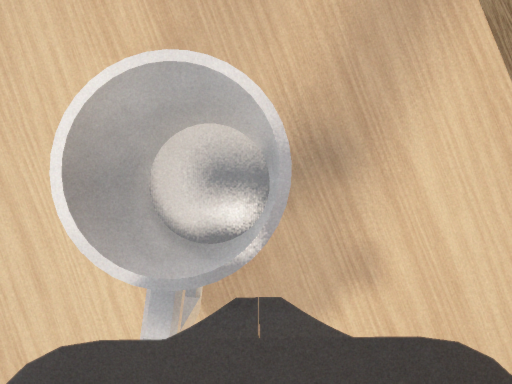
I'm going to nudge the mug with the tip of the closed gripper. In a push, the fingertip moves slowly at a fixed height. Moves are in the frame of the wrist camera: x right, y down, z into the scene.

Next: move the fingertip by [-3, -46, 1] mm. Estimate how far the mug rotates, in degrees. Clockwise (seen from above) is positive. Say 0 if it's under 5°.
-33
